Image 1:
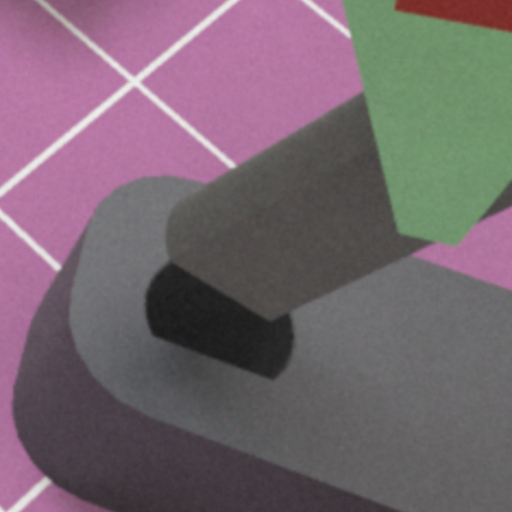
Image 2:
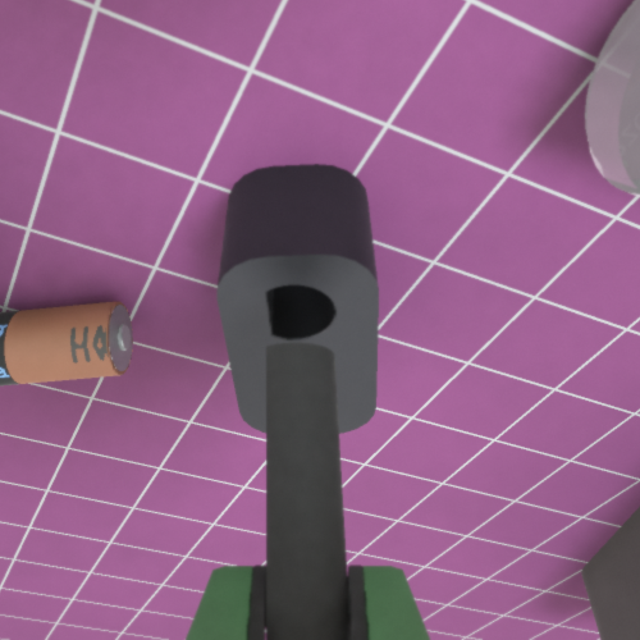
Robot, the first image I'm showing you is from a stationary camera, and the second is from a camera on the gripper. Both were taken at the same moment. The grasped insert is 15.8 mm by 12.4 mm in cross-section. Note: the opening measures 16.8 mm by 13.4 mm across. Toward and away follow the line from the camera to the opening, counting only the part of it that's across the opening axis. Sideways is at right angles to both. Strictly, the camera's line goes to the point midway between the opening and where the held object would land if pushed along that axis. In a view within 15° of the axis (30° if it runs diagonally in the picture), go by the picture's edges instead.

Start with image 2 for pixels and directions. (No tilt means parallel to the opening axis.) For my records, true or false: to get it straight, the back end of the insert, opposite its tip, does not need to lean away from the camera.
True
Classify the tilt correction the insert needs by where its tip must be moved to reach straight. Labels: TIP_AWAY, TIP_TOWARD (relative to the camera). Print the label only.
TIP_AWAY
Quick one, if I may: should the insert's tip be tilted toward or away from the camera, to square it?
Away
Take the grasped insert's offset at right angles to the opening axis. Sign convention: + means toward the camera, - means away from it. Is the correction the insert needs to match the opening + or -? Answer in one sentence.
The correction is -.
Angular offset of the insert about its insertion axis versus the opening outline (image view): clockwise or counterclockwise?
clockwise
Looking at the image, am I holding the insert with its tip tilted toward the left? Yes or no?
Yes
